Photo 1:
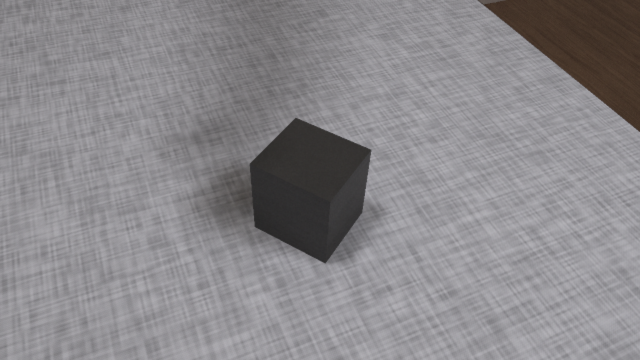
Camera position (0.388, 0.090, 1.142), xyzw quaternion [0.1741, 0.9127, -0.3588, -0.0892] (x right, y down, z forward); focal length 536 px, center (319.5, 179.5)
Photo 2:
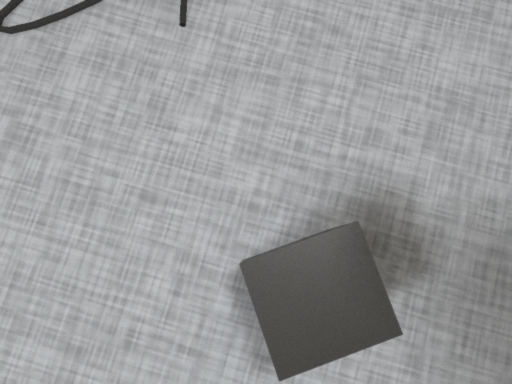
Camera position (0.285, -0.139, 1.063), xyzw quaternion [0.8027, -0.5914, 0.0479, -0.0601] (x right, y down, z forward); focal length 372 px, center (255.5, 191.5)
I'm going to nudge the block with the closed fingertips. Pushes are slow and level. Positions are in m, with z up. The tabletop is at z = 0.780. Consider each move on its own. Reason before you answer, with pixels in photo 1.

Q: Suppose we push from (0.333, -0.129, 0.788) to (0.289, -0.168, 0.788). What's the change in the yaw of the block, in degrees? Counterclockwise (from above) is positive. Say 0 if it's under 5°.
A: Center of mass: (310, 190)
Path: (259, 284) to (295, 230)
Looking along the push, its line passes 0.003 m left of the center of mass.
That leaves almost no lever to turn it.
Answer: 0

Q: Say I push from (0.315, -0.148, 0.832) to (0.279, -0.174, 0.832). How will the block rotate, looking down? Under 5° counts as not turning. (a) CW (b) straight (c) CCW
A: Center of mass: (310, 190)
Path: (271, 223) to (303, 186)
The line of the push goes through the center of mass.
That leaves almost no lever to turn it.
Answer: b
